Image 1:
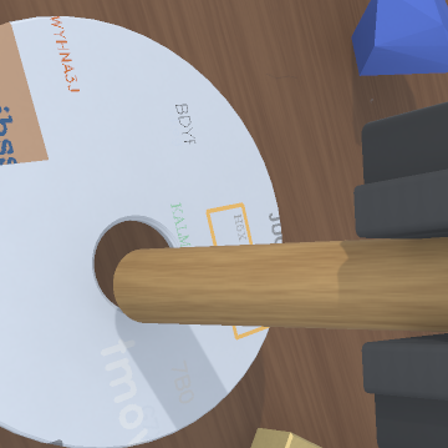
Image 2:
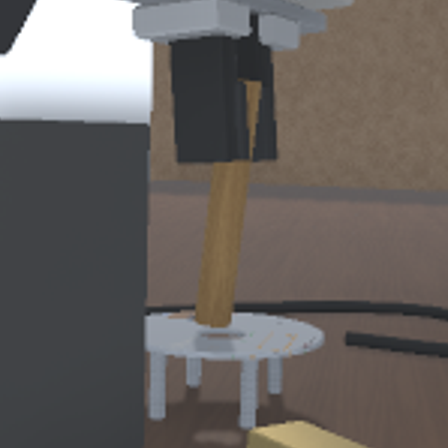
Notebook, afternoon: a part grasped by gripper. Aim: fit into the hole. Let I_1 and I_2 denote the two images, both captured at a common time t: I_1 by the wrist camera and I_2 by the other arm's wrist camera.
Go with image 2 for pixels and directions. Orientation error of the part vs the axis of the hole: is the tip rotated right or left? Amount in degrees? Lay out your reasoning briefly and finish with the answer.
Tip at [212, 322]
50 mm back along its center line: [231, 167]
If it were straight, that would be at [217, 165]
The difference has a component of 14.4 px right
At about 3.21 px/mm, that's 14.4 / 3.21 = 4.5 mm
Its rear end leans asin(4.5 / 50) = 5° that way, so its tip points left
Answer: Left, 5 degrees

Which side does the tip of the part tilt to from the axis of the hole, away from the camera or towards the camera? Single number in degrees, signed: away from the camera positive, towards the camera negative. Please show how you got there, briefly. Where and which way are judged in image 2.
If it were straight, the part would be seen about 79° from end-on
It's seen about 75° from end-on
Its rear end leans 79 - 75 = 4° towards the camera, so its tip points away from the camera
Answer: 4

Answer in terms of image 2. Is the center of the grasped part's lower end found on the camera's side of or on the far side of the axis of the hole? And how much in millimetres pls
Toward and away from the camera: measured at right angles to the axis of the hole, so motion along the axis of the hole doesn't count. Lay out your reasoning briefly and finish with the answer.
Image 2: tip at [212, 322], hole at [221, 333]
Image 1: tip at [145, 286], hole at [141, 266]
Let g be the gap along the axis, d the offset away from image 2's camera, and s the offset to the right in image 2
s ≈ -3.2 mm
In image 2 it looks 3.4 mm out along the axis: 0.98 g + 0.2 d = 3.4
In image 1 it looks 3.1 mm across the axis (down is positive): -0.92 d - 0.39 s = 3.1
Solving: g = 3.9 mm, d = -2.0 mm
Answer: Camera's side, 2.0 mm
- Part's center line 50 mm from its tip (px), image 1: [411, 284]
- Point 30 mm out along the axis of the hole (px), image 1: [263, 259]
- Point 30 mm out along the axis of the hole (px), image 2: [224, 241]
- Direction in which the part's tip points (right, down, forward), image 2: [-0.12, 0.97, 0.21]
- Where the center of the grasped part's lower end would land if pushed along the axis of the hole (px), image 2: [212, 334]
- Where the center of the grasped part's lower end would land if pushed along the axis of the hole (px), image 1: [131, 286]
